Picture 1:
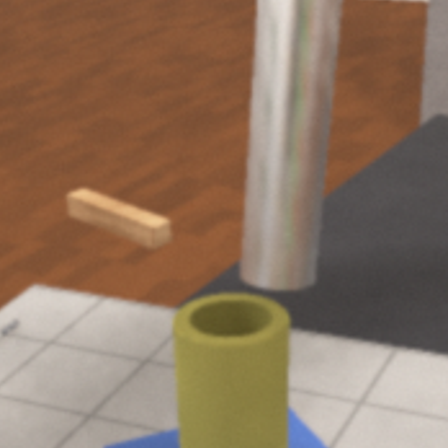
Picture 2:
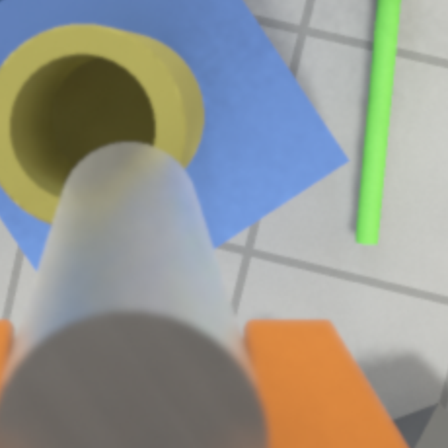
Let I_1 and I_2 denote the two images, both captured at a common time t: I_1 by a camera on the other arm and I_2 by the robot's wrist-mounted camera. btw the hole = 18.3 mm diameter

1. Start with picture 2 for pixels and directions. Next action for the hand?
Tilt the grasped part's tail end 7° left and 4° up in the image, pivoting on its leading end. Move the grasped part 6.6 mm left and 9.3 mm up in the image. Then push it straight in.
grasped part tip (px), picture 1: (277, 277)
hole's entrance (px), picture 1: (230, 317)
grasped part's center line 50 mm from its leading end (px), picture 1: (297, 32)
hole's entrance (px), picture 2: (82, 128)
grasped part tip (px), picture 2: (129, 210)
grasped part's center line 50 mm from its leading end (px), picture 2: (129, 319)
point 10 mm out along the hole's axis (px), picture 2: (69, 132)
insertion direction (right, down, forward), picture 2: [0.11, -0.13, 0.99]
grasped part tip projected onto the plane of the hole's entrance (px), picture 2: (135, 204)
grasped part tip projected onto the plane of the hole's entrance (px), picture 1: (277, 307)

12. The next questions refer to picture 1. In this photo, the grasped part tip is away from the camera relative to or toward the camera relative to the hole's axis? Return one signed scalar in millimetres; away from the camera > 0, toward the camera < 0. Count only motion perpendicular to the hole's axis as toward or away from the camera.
+4.9

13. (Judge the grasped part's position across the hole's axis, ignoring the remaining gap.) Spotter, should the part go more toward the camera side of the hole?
Yes
